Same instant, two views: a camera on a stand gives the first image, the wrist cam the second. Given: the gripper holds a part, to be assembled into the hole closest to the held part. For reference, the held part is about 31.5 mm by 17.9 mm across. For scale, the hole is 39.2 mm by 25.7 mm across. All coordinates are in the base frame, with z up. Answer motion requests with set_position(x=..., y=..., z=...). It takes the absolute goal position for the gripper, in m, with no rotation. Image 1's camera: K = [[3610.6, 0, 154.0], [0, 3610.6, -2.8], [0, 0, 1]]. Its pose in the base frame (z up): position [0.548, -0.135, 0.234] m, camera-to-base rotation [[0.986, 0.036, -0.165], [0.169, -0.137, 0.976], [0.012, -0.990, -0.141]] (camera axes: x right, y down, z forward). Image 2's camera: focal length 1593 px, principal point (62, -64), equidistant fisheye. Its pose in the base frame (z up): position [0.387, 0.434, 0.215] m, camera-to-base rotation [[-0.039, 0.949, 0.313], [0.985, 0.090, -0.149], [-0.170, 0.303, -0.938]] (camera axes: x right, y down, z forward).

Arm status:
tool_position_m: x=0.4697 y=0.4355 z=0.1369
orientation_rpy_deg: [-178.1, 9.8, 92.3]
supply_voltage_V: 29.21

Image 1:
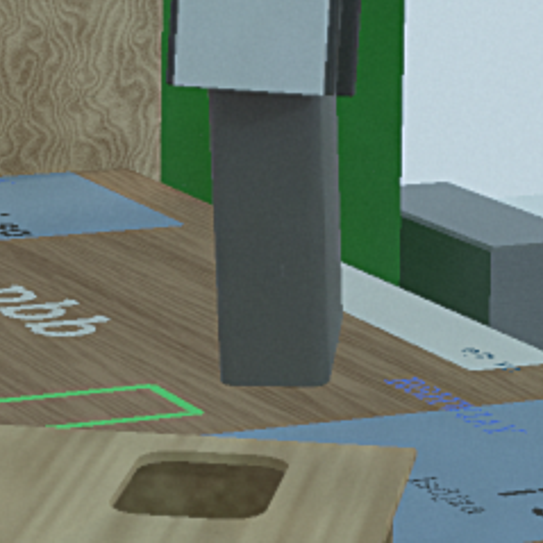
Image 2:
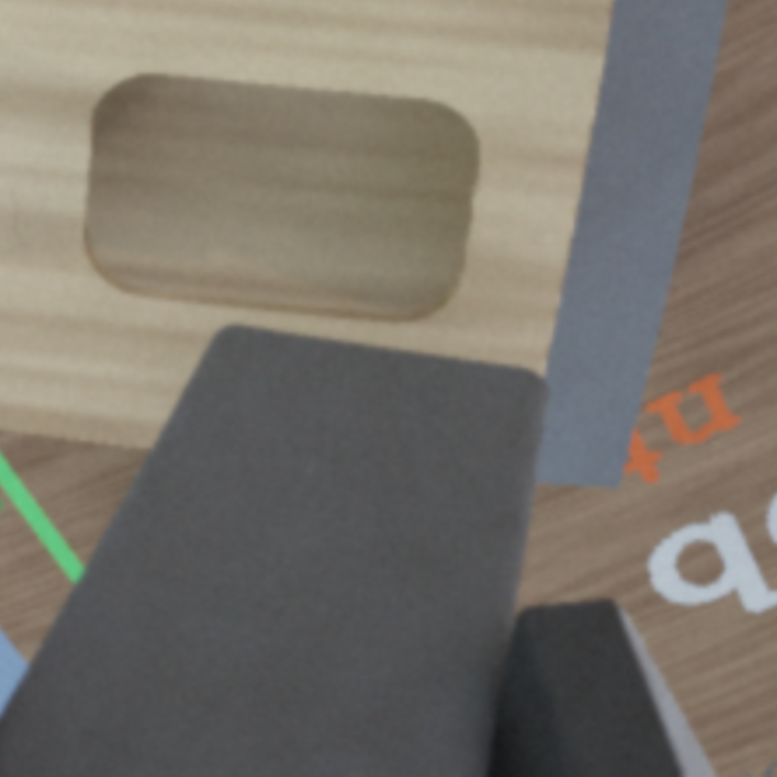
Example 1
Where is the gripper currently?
x=0.4697 y=0.4355 z=0.1369
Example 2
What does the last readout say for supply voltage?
29.21 V
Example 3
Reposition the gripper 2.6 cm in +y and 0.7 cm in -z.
set_position(x=0.4697, y=0.4615, z=0.1299)
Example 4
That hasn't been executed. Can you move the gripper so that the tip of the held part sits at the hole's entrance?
set_position(x=0.4579, y=0.4247, z=0.1160)
